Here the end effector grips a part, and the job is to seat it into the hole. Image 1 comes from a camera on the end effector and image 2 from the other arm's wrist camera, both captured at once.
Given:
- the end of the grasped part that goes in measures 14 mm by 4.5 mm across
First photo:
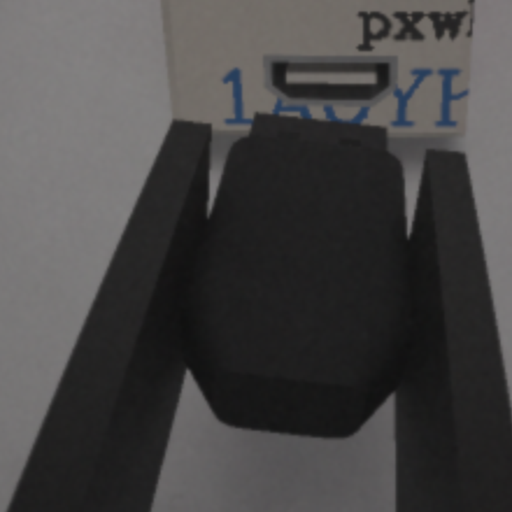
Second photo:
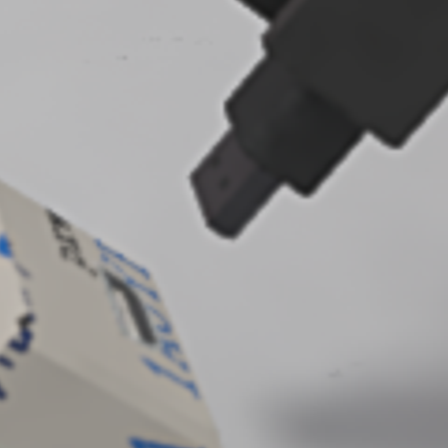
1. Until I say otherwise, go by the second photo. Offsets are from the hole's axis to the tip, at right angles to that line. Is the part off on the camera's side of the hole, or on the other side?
the camera's side

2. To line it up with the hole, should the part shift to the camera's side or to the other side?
the other side

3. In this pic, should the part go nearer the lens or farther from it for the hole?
Farther
